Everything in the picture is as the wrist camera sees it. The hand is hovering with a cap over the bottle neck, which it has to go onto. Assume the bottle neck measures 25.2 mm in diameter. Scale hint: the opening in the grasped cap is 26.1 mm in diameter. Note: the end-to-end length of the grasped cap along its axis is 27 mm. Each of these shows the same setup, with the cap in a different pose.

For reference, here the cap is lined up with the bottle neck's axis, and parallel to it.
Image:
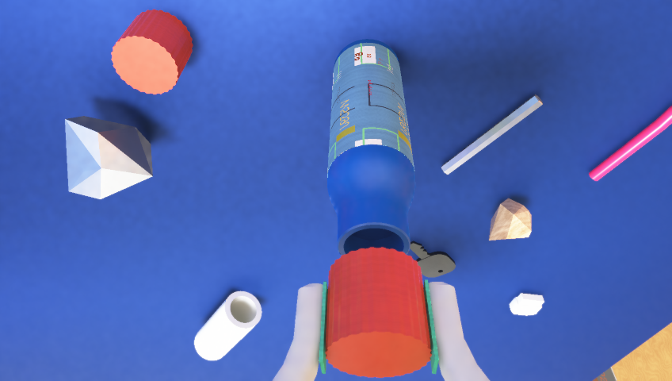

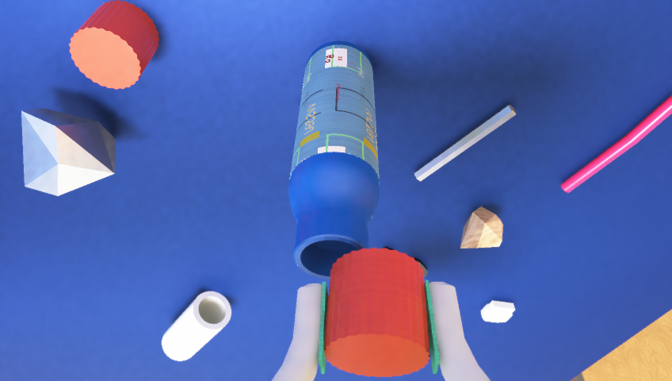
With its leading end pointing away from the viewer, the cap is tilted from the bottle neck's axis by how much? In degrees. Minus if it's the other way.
-1

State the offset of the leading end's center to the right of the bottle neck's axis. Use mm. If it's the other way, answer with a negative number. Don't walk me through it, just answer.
15

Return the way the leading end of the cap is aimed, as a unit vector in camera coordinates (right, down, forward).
[0.07, -0.74, 0.67]

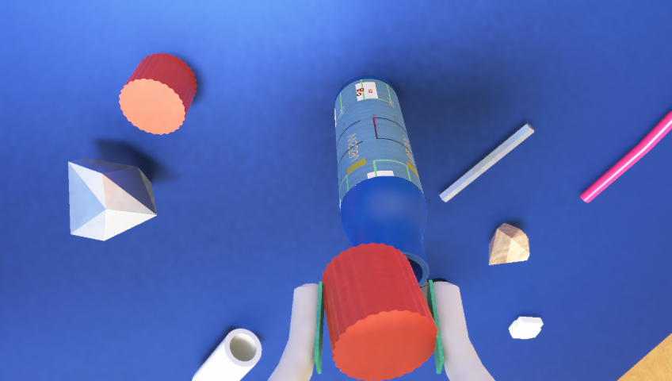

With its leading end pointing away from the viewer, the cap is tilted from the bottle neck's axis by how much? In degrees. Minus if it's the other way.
7

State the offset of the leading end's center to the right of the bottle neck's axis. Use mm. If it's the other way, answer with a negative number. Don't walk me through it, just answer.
-9

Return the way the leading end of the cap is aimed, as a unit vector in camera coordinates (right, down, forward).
[-0.14, -0.55, 0.83]

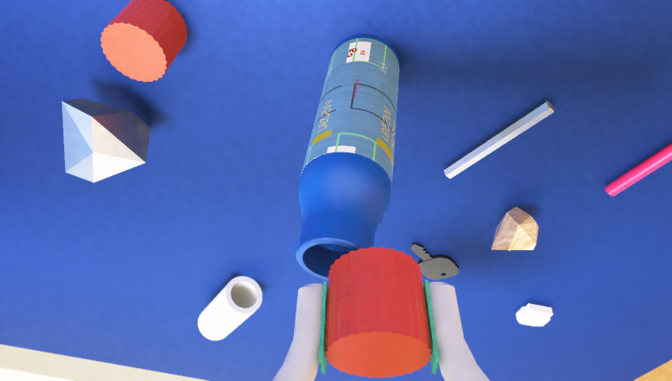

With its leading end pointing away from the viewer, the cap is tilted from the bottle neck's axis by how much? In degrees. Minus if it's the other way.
3

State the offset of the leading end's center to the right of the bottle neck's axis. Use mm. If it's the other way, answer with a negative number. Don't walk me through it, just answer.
14

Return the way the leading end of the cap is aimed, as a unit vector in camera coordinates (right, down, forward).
[0.03, -0.72, 0.70]

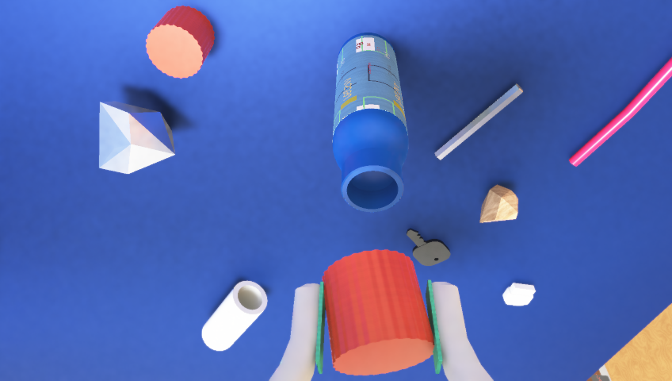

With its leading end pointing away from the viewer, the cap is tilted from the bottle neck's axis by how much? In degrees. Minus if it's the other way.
-10

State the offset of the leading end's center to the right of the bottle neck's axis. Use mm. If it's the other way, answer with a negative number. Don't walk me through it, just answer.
-3

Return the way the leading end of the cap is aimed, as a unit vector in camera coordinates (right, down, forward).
[-0.13, -0.78, 0.62]

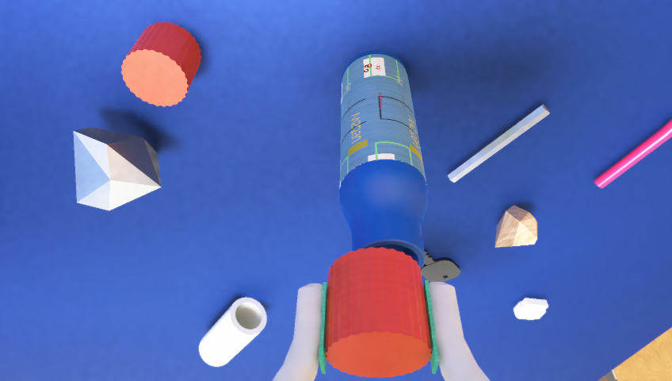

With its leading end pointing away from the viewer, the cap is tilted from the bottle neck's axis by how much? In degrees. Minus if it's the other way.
0

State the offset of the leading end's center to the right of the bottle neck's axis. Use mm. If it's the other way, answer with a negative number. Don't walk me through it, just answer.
-5

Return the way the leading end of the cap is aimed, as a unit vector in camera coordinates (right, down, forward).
[0.02, -0.72, 0.69]

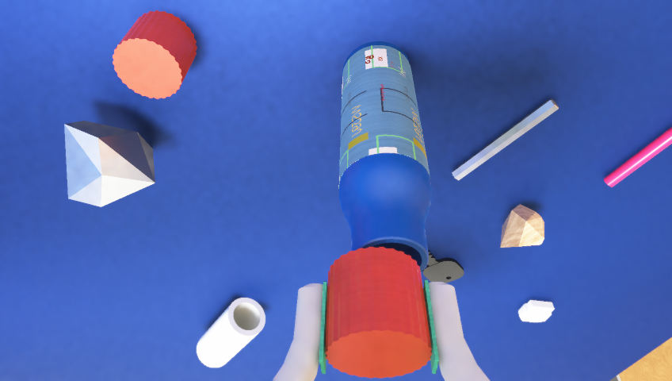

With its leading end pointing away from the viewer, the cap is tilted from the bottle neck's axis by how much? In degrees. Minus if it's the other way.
1

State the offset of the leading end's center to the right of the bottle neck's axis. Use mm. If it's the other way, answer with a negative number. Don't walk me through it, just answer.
-5

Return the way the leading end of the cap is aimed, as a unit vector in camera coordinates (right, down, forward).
[0.02, -0.71, 0.71]

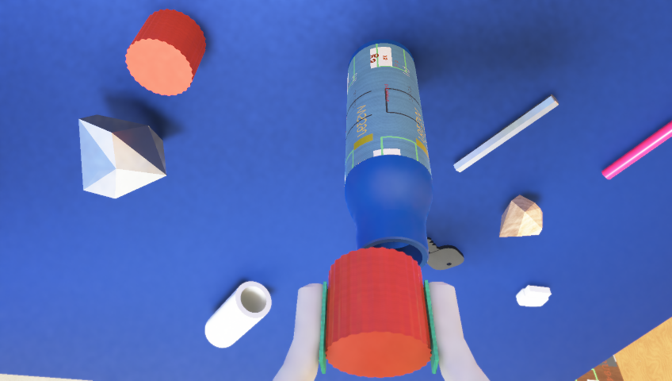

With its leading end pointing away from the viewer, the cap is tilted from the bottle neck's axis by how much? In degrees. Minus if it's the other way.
3

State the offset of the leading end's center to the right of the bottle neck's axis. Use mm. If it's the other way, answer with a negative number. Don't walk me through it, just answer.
-6

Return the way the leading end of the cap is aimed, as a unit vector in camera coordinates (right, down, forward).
[0.03, -0.72, 0.70]
